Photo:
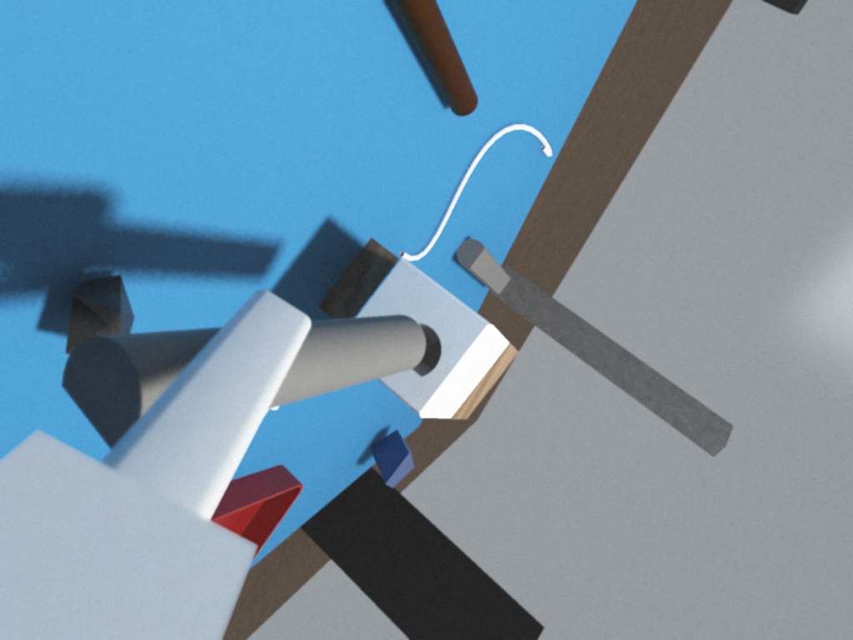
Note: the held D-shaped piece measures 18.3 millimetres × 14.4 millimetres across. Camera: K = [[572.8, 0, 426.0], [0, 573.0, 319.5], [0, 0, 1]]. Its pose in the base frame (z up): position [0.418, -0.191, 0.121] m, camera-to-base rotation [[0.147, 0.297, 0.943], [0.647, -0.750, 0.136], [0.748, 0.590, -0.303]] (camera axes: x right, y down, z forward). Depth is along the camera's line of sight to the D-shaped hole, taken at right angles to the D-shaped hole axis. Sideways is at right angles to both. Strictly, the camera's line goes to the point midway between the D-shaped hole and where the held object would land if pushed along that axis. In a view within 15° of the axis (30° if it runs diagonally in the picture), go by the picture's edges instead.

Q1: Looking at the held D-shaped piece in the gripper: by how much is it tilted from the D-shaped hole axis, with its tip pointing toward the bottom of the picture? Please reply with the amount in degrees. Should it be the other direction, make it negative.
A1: -14
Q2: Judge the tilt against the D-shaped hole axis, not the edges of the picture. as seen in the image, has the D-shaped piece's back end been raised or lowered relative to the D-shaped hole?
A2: it's been lowered.
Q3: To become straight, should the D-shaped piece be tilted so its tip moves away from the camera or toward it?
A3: It should be tilted so its tip moves away from the camera.
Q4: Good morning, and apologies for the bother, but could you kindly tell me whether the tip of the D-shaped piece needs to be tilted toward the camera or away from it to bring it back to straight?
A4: Away
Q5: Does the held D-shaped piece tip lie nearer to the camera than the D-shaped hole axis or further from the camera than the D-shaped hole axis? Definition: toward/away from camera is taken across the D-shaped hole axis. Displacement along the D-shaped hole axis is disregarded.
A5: Further
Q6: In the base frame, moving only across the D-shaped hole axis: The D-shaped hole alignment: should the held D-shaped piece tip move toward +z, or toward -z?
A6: +z
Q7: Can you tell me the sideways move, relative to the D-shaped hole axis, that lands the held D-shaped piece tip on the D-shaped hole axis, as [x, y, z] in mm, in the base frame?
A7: [0.0, 0.0, 1.0]
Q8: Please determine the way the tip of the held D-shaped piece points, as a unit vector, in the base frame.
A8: [0.91, 0.42, 0.00]
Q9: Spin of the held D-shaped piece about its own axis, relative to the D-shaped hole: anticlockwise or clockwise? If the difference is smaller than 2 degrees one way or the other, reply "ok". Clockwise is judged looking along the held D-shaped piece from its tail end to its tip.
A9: Clockwise
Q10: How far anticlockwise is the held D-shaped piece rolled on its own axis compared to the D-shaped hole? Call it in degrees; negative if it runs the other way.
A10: -4
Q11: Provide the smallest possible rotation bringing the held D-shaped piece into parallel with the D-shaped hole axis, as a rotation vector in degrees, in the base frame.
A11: [0, 0, -15]
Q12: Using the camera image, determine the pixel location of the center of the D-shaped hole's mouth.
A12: (414, 350)
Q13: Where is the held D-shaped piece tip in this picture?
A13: (399, 343)
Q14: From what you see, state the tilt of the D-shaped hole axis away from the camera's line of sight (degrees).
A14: 17 degrees
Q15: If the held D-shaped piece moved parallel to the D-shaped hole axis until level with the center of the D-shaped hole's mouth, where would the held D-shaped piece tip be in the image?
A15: (412, 348)
